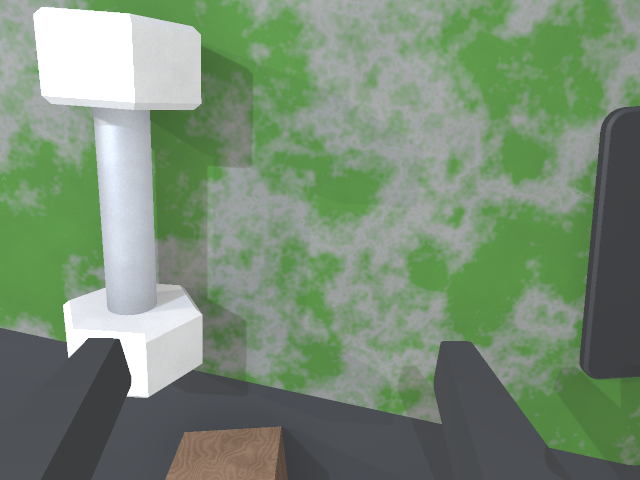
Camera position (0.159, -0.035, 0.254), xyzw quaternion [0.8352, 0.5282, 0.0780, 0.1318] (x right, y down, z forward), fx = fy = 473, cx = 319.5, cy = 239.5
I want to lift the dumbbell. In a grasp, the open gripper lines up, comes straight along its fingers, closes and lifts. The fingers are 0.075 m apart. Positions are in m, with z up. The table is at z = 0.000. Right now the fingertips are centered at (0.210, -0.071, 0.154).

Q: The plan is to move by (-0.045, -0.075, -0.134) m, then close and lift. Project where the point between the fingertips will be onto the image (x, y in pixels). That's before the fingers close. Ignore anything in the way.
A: (132, 199)

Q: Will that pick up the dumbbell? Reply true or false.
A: true
